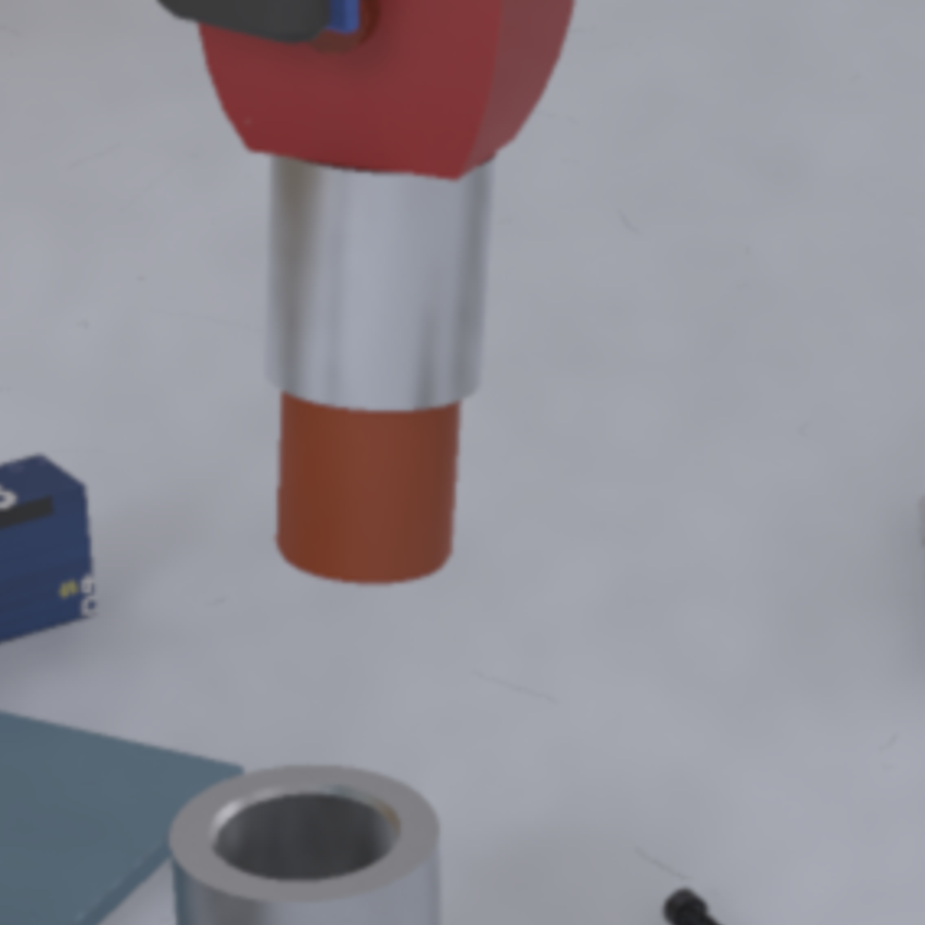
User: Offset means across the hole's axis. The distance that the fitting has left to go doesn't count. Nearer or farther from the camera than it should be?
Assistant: farther

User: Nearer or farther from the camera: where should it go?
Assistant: nearer

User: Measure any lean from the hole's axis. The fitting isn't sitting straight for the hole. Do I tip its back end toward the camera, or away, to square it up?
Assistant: Toward

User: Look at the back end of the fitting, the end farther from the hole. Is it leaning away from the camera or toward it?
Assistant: Away

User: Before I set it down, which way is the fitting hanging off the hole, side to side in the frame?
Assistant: Right

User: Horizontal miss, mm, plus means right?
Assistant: 9.1 mm

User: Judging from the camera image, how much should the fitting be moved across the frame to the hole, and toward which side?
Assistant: 9.1 mm toward the left

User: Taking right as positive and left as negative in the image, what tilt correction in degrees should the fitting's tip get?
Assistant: 4°

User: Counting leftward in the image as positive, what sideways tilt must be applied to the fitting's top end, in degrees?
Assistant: 4°

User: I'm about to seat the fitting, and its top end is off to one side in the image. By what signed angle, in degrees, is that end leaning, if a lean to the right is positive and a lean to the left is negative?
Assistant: 4°
